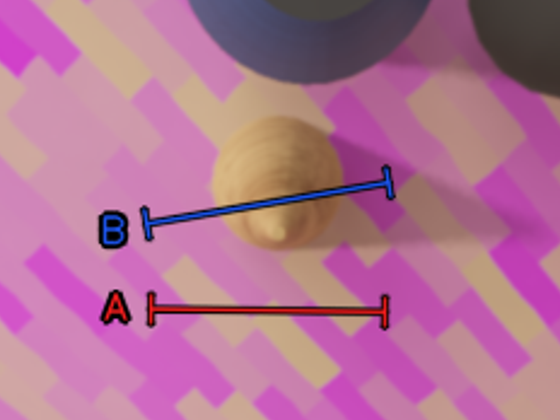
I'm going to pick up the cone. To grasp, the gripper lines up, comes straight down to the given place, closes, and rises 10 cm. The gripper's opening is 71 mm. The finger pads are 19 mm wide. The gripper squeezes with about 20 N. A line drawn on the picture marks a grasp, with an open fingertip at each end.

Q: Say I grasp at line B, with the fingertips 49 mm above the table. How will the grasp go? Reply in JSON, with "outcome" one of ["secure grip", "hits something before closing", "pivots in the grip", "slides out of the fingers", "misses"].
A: {"outcome": "secure grip"}
